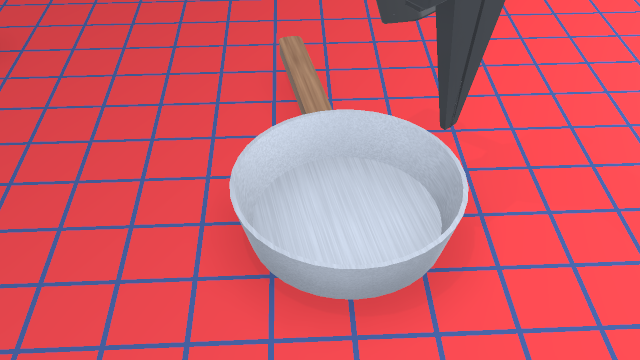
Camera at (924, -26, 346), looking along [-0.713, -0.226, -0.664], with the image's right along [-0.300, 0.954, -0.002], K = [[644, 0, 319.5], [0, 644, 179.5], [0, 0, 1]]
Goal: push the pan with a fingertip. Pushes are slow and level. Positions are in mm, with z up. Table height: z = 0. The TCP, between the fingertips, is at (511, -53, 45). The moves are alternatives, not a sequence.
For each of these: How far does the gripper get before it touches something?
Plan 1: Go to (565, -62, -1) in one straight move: About 12 mm
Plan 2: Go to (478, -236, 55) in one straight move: All the way
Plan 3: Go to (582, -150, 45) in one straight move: All the way
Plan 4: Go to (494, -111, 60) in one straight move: All the way
